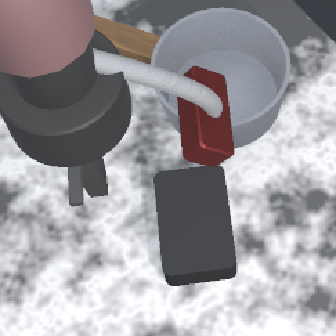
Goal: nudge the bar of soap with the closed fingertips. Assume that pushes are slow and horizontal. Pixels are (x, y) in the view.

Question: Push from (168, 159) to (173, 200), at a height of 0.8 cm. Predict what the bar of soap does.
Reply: It slides, and turns counterclockwise by about 5° (seen from above).
